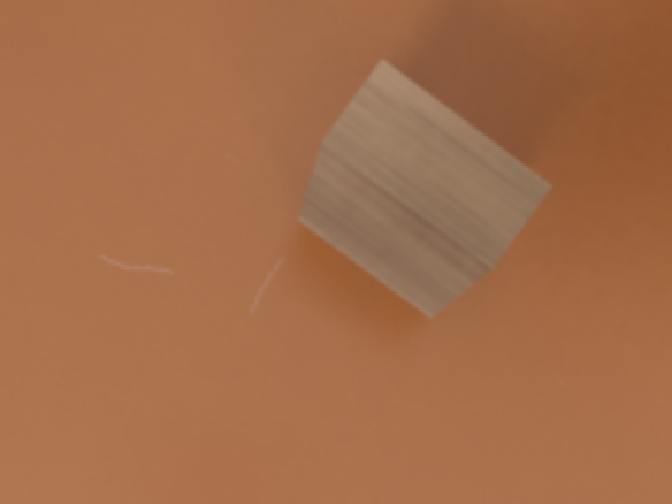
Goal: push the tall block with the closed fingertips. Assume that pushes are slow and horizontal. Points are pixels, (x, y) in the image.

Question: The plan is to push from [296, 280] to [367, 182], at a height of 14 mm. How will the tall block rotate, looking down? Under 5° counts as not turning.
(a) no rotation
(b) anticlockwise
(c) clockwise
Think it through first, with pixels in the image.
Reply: In the image, it goes mostly up.
The center of mass is at [409, 205]. Projected to the push's height, it's at [397, 222].
The push's line passes left of the center of mass.
Pushing up, left of the center of mass, turns it clockwise.
Answer: c
